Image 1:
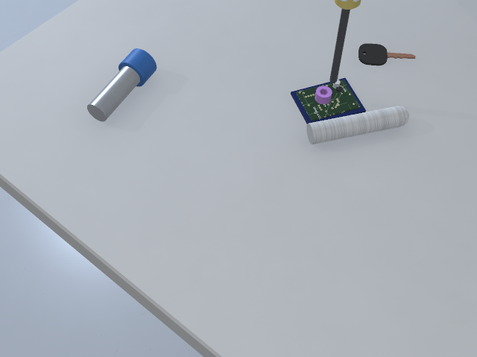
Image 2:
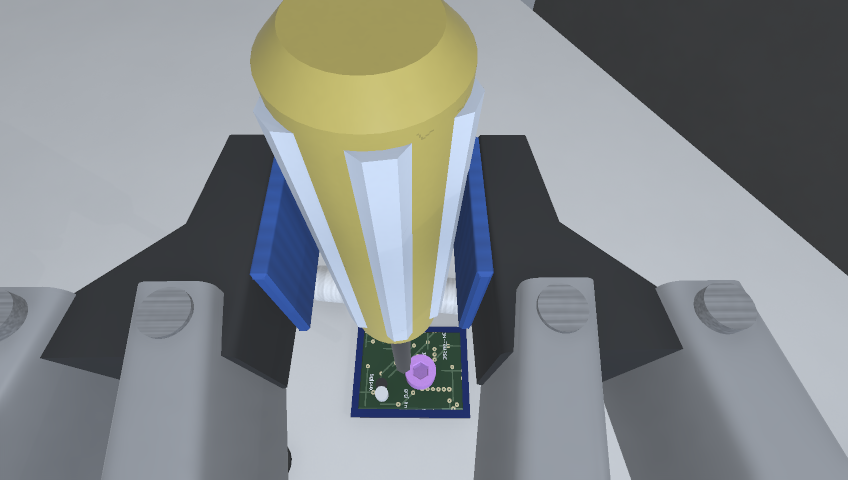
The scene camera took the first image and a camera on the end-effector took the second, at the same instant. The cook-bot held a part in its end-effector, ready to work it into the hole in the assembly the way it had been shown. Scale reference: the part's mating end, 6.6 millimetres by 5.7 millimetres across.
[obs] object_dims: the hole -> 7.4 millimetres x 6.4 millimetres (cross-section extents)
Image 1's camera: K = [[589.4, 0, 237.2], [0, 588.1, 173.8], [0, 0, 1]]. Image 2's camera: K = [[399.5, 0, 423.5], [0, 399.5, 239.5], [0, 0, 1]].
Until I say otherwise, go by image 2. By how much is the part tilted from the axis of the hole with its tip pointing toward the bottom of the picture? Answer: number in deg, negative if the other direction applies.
-1.2
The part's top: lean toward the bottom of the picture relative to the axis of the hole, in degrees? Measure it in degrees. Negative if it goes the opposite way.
1.2
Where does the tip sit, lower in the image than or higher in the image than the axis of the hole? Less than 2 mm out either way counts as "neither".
neither
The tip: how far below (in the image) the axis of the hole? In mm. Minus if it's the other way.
0.3
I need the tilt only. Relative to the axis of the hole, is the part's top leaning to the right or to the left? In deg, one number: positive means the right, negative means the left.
0.2
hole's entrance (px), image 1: (324, 91)
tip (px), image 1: (333, 81)
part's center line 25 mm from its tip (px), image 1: (337, 59)
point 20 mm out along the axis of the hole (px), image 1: (326, 75)
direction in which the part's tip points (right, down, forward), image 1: [0.00, 0.59, 0.81]
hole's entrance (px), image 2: (420, 370)
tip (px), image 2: (403, 366)
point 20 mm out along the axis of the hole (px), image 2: (421, 360)
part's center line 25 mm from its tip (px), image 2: (402, 354)
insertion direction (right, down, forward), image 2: [-0.02, 0.48, 0.88]
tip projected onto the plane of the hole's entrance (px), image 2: (404, 370)
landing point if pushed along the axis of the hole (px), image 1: (331, 89)
